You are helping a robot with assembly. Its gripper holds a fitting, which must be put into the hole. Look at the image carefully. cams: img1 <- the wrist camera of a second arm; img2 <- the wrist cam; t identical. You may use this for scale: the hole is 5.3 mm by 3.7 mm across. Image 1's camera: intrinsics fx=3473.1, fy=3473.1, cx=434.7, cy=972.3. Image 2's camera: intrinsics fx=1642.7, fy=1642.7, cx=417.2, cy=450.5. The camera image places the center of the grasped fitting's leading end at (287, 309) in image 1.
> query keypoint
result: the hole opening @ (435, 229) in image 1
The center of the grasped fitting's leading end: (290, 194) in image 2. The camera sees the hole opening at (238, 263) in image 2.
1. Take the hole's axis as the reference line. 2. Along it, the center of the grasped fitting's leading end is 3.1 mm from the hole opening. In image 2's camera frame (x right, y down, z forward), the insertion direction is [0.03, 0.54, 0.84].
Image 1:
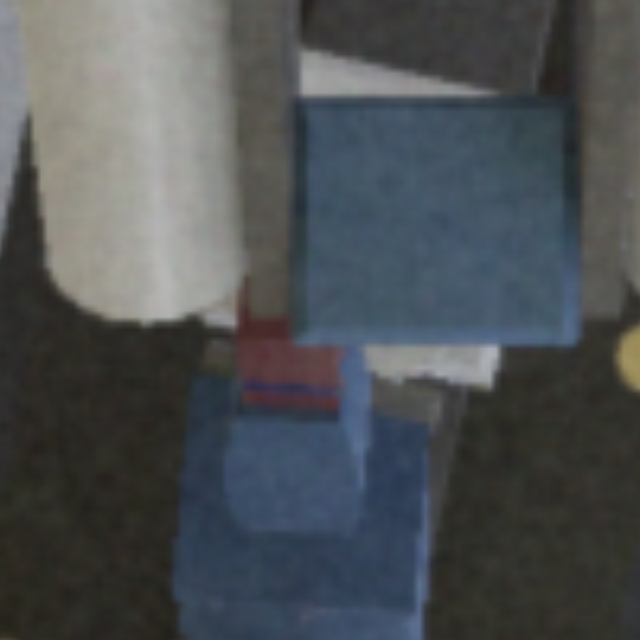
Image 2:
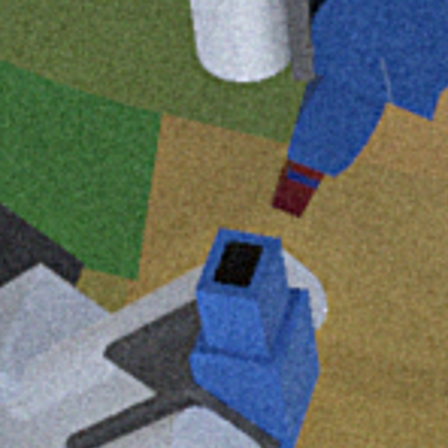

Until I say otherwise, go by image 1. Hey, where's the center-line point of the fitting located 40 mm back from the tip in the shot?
(311, 595)
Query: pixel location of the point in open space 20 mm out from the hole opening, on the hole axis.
(435, 234)
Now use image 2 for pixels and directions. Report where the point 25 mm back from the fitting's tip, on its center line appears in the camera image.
(383, 24)
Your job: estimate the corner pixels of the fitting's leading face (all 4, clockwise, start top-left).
(280, 170), (310, 182), (300, 219), (269, 207)
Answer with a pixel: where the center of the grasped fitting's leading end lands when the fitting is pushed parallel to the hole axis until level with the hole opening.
(293, 216)
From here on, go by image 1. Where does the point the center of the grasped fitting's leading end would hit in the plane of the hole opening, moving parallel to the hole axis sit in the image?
(284, 310)
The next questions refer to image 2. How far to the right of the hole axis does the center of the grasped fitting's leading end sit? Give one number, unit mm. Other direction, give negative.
+6
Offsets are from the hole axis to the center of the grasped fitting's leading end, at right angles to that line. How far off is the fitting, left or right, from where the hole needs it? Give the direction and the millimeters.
6 mm right
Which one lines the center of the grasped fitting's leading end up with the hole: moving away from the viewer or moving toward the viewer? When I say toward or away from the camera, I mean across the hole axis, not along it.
toward
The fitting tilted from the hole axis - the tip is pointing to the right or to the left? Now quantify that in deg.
left, 22 deg
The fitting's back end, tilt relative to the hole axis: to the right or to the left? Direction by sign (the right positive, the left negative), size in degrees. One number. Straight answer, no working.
+22
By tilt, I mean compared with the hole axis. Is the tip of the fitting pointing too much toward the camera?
No
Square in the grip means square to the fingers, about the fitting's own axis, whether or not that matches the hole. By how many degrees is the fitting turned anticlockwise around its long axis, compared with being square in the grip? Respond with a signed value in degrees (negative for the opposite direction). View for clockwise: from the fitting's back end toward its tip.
-10
